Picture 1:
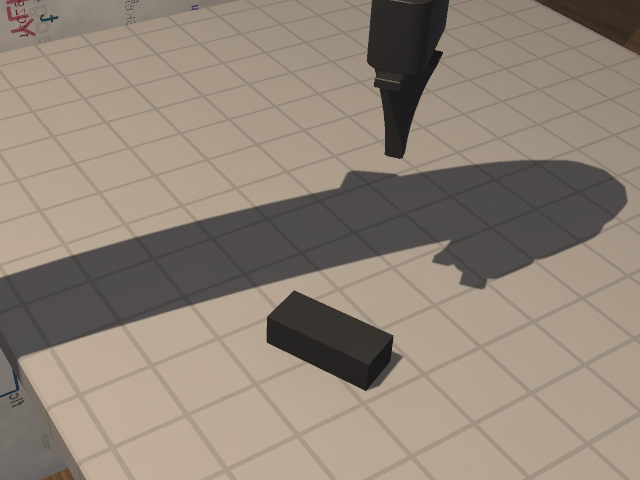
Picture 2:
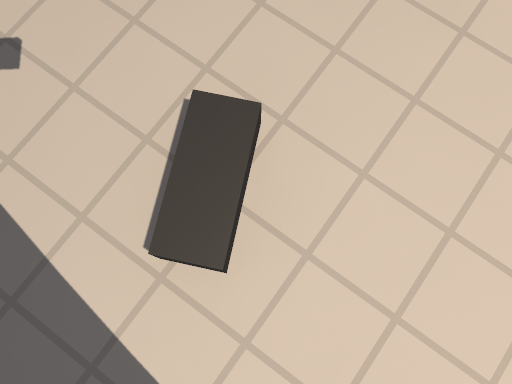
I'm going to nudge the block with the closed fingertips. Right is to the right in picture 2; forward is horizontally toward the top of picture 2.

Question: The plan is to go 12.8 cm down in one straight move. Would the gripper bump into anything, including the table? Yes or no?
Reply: Yes
